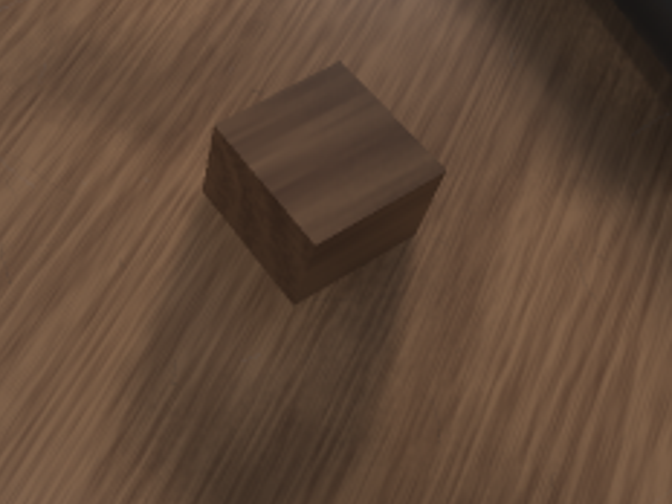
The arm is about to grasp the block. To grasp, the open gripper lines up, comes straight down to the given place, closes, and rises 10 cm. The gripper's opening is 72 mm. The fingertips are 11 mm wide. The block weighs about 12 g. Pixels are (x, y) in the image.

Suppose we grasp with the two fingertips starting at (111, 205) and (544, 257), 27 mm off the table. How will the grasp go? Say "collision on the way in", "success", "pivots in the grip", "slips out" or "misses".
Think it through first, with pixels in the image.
Way in: clear.
Between the pads: nothing. They close 4 mm short of it.
Answer: misses
